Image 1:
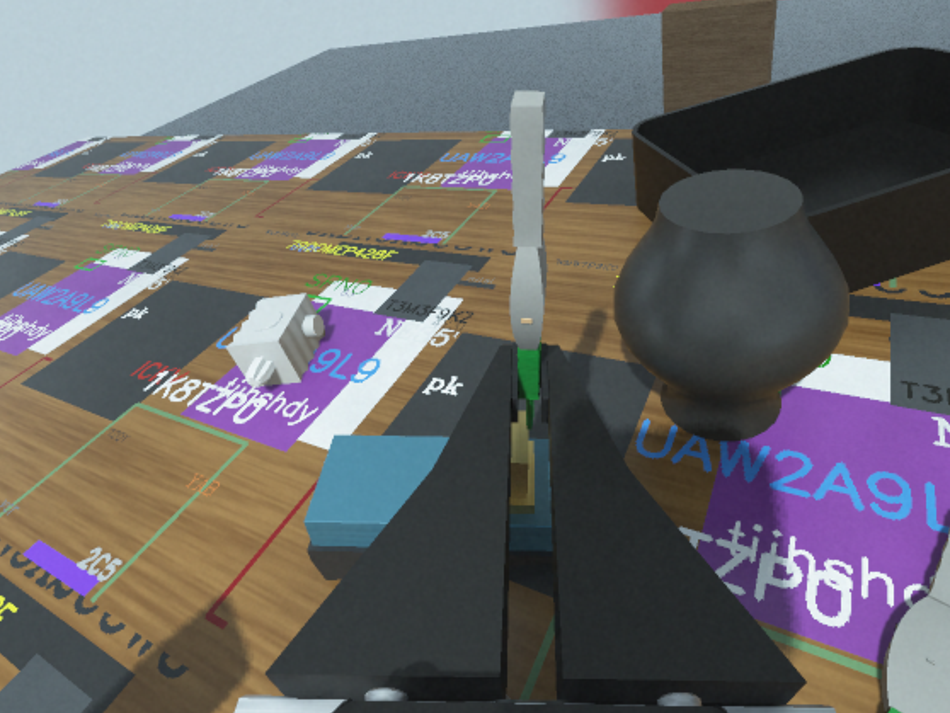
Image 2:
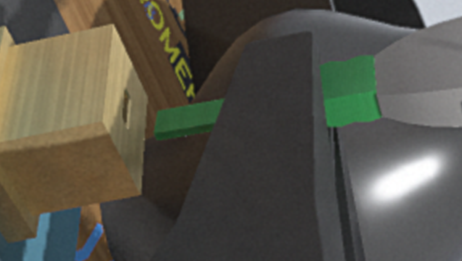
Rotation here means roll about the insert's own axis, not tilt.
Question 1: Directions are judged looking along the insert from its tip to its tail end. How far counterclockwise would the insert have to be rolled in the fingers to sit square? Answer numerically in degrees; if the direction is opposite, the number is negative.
-5
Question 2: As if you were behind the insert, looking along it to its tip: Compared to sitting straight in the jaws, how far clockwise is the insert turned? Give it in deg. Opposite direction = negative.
+5
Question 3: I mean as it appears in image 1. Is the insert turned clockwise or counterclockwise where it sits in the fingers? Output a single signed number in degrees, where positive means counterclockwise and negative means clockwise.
-5
